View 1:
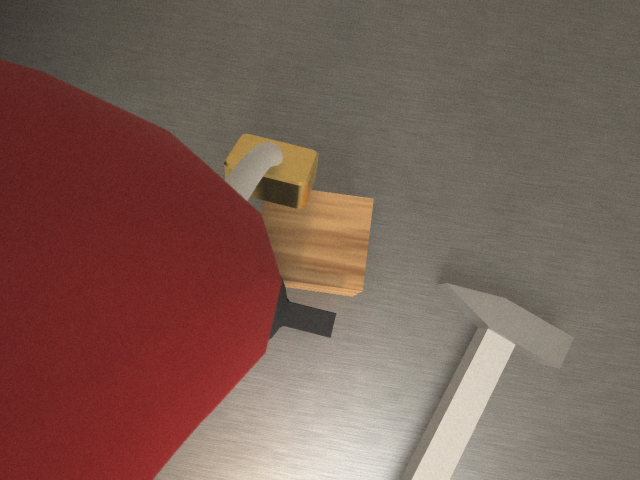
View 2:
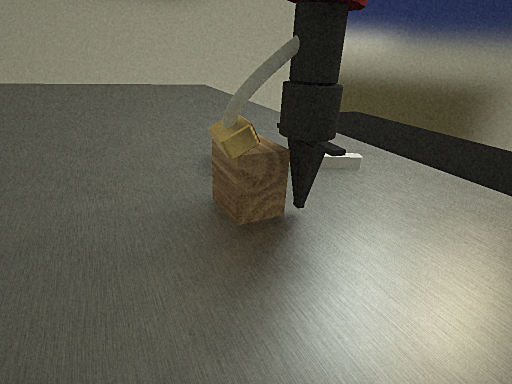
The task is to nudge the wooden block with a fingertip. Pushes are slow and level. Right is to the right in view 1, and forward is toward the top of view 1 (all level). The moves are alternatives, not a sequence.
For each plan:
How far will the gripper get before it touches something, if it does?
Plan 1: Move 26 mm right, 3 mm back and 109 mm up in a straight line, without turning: All the way
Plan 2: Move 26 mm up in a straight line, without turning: All the way
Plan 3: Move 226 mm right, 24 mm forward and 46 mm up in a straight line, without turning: About 33 mm
